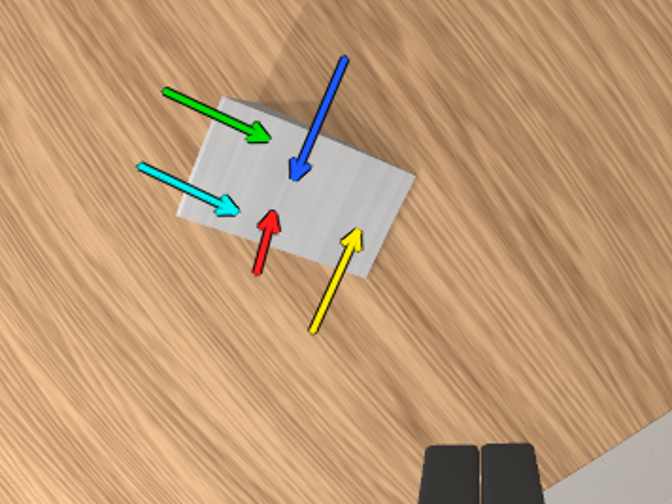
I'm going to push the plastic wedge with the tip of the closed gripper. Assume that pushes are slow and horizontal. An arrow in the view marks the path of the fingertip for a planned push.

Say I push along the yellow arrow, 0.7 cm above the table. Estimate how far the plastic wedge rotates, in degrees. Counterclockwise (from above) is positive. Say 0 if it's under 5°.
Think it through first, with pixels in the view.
The push goes from [312, 330] to [357, 232].
In the view, it goes mostly up.
The center of mass is at [279, 180]. Projected to the push's height, it's at [284, 179].
The push's line passes right of the center of mass.
Pushing up, right of the center of mass, turns it counterclockwise.
Answer: 25
